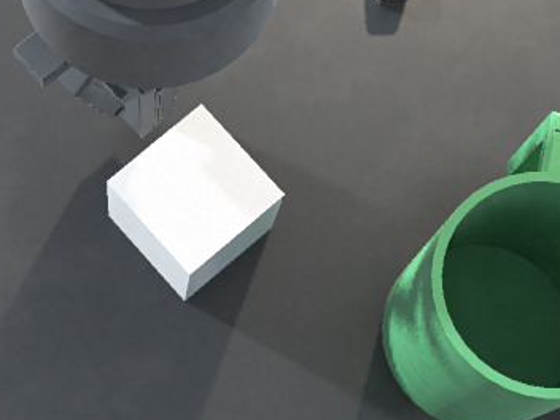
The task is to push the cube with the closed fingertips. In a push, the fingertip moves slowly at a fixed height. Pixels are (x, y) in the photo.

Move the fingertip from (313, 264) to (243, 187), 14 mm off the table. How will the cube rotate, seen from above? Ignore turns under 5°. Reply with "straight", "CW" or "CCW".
CCW
